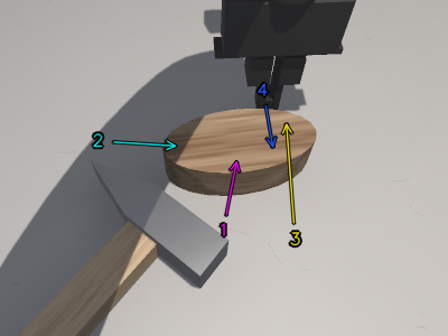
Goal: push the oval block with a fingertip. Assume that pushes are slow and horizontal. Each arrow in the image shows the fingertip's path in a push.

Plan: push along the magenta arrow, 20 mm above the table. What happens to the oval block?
It slides along with almost no turn.
